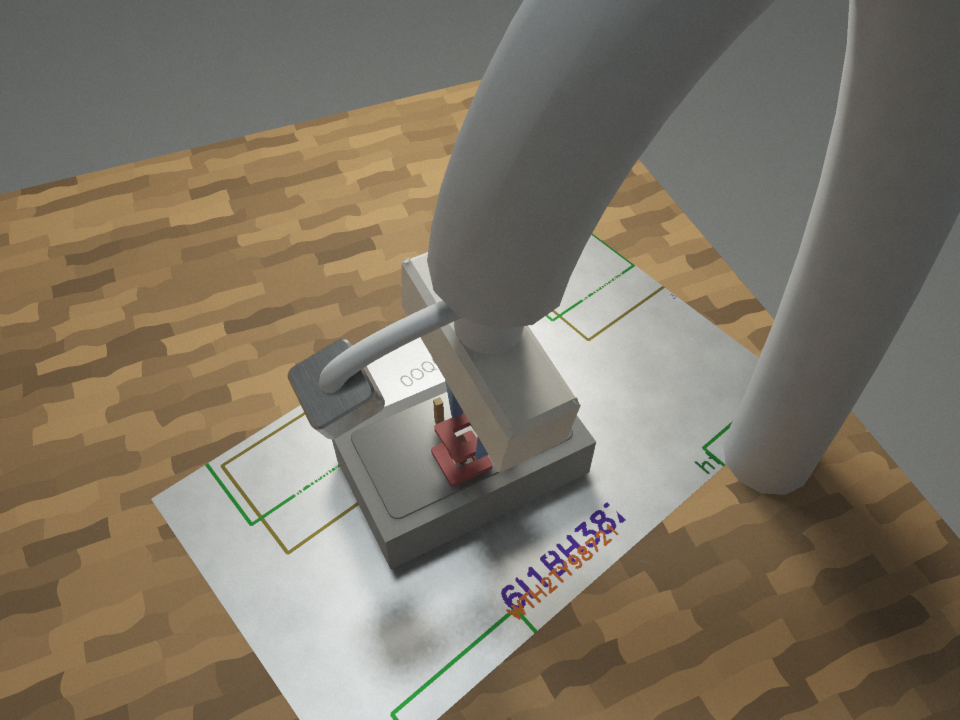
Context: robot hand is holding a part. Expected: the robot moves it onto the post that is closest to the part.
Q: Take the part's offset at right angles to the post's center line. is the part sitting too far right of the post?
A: yes
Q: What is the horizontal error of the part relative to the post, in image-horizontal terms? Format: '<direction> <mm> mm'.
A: right 4.1 mm
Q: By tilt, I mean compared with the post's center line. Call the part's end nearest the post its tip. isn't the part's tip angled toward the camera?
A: yes
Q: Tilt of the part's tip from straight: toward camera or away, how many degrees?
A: Toward, 5°
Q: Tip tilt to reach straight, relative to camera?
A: 5° away from the camera.
